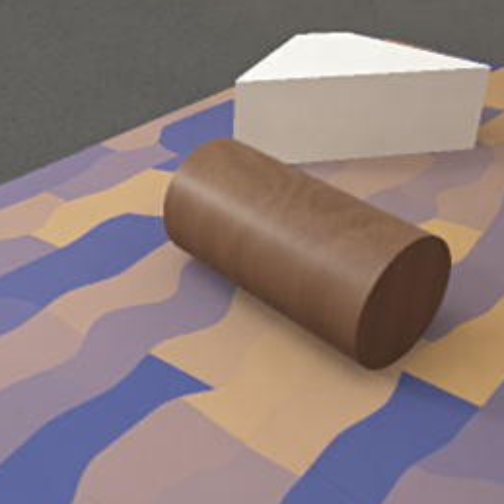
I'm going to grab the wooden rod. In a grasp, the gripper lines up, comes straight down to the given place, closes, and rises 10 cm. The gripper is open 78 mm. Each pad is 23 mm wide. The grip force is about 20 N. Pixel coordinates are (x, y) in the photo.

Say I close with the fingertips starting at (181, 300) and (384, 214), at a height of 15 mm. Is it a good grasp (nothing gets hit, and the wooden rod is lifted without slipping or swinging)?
Yes.
